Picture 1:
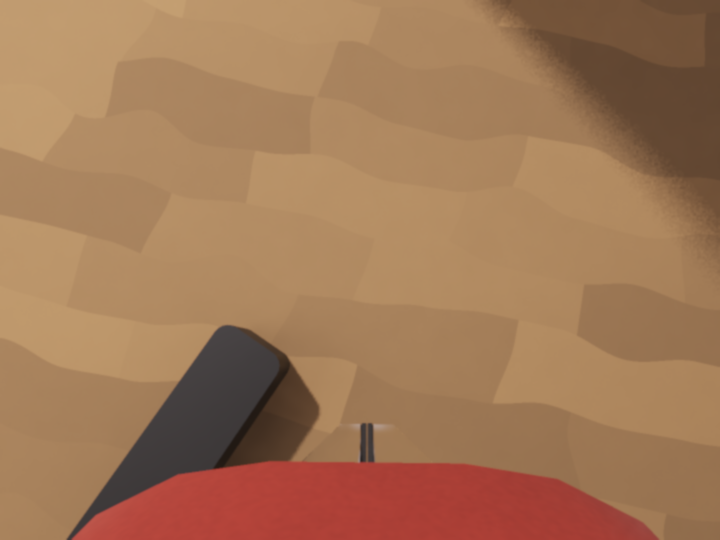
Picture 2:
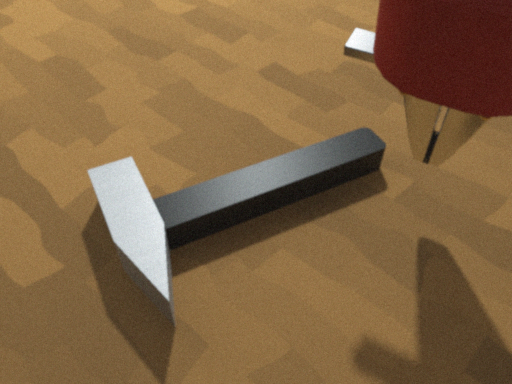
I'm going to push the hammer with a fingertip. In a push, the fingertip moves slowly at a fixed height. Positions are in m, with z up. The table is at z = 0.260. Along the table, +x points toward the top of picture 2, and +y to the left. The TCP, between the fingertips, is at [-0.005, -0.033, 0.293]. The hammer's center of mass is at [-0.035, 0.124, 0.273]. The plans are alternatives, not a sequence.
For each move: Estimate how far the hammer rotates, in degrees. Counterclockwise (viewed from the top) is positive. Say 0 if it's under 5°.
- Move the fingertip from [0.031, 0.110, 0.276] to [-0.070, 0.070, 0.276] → -60
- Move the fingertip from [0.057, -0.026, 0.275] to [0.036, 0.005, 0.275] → 0
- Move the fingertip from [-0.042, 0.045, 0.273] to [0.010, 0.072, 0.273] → 28
